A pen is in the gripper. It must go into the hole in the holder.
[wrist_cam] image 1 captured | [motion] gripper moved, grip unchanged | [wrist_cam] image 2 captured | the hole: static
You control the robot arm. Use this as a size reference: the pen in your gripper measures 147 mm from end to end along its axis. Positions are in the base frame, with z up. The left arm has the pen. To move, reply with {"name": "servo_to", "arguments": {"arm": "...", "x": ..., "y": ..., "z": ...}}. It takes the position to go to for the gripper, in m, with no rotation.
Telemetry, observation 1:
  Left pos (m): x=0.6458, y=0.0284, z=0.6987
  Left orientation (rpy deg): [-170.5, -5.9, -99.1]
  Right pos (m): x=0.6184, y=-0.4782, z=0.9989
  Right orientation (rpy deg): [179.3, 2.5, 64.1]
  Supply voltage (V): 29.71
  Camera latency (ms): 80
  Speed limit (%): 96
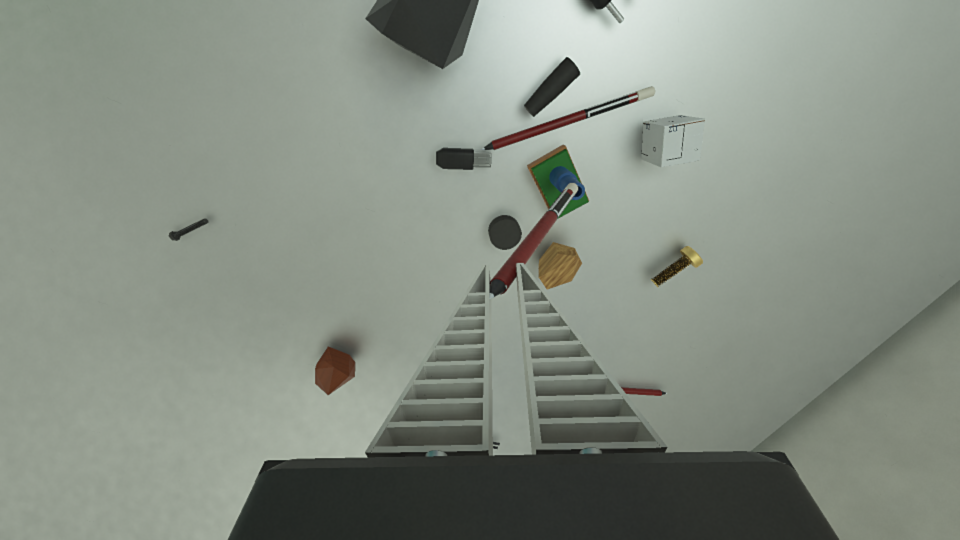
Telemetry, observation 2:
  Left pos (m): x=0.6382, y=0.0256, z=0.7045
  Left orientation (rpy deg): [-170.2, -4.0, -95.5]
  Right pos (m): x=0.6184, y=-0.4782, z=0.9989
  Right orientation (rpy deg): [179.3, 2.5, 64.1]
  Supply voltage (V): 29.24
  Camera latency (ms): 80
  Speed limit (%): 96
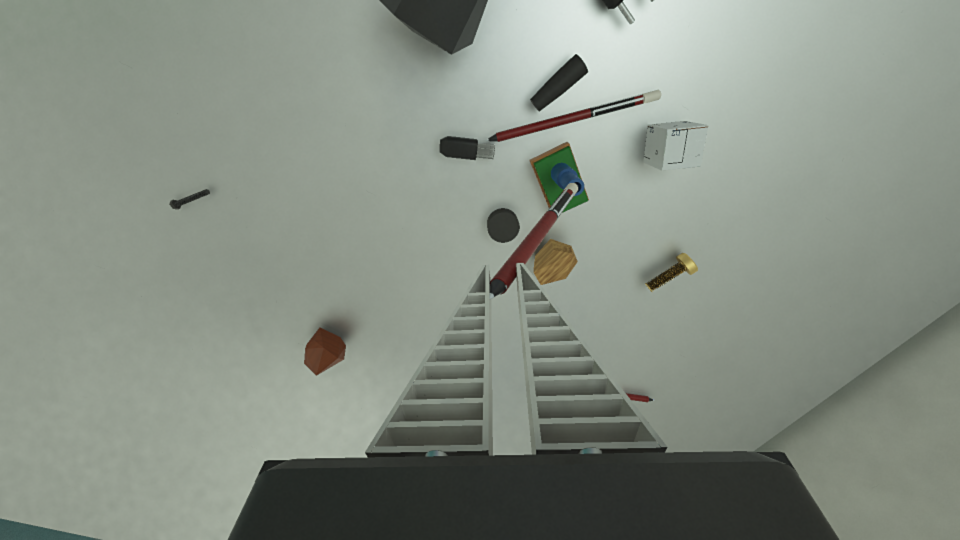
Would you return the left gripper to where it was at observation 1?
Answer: {"name": "servo_to", "arguments": {"arm": "left", "x": 0.6458, "y": 0.0284, "z": 0.6987}}
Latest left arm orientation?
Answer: [-170.2, -4.0, -95.5]
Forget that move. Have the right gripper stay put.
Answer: {"name": "servo_to", "arguments": {"arm": "right", "x": 0.6184, "y": -0.4782, "z": 0.9989}}
